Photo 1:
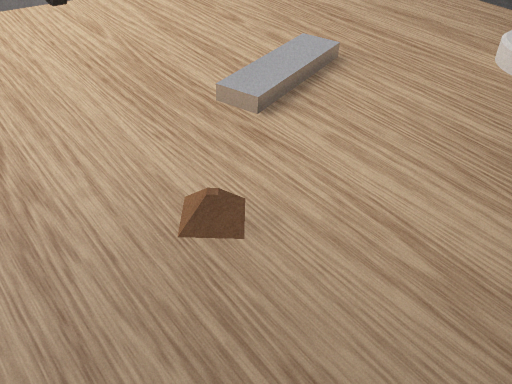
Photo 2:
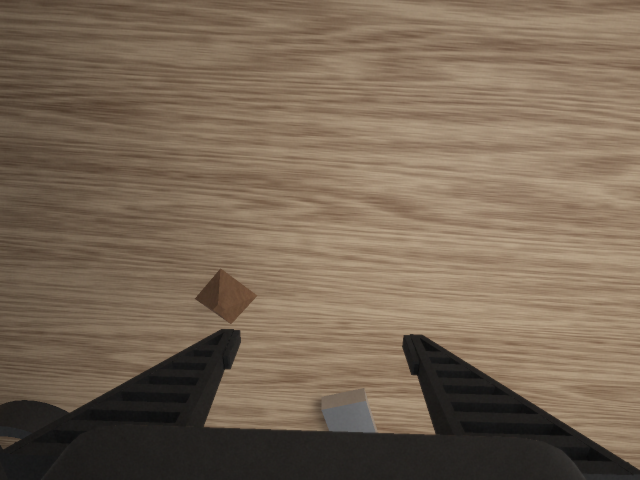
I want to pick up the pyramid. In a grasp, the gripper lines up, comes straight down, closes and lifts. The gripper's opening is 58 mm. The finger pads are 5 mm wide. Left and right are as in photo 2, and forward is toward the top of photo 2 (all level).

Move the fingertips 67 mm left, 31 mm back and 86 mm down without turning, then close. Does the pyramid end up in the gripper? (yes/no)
no
